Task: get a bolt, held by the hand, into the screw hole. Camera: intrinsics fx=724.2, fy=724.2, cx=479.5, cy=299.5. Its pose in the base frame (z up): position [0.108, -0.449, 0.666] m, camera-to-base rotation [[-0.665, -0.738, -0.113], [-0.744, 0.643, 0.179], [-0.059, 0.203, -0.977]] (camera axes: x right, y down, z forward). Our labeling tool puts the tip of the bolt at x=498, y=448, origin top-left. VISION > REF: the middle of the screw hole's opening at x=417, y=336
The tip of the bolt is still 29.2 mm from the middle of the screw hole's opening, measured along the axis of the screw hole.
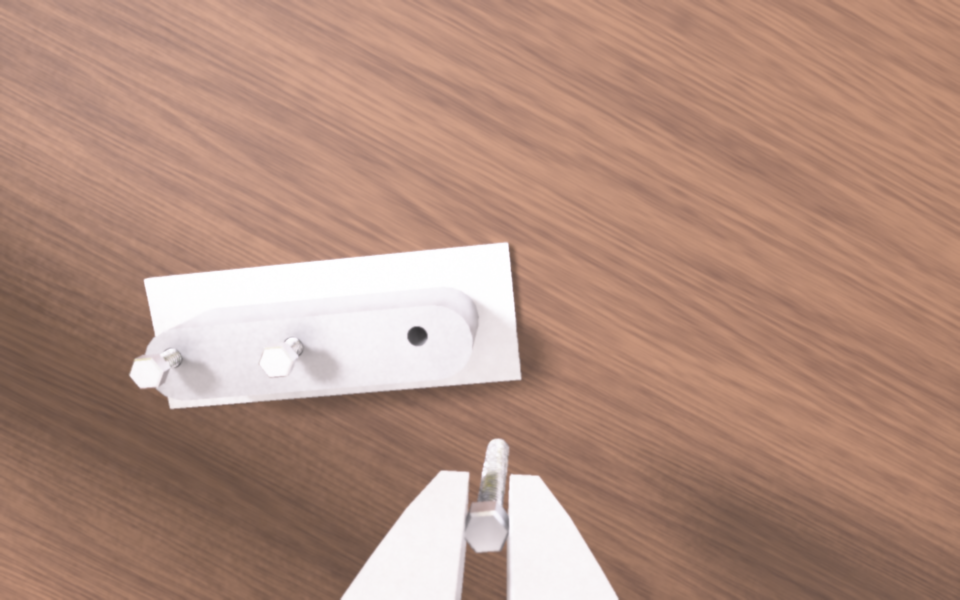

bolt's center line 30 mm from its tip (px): x=488, y=513
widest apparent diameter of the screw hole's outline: 22 px
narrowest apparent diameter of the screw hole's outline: 21 px
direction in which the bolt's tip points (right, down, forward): [0.09, -0.20, 0.98]
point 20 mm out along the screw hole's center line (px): x=405, y=357
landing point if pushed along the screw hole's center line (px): x=502, y=404
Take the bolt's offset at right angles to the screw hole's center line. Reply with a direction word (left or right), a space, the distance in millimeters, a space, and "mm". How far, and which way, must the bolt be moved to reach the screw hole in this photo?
left 26 mm
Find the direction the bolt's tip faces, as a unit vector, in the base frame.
[-0.02, -0.02, -1.00]
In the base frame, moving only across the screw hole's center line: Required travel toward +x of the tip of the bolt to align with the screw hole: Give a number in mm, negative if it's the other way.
28
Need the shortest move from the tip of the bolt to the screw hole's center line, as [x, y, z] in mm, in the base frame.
[28.4, 4.5, 0.0]
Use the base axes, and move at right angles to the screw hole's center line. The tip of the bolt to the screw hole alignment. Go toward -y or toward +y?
+y
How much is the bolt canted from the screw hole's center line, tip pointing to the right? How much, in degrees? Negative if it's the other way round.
1
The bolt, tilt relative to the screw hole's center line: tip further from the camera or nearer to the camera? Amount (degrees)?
0°
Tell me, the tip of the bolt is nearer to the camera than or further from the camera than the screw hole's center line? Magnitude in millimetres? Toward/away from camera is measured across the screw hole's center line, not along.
further, 11 mm
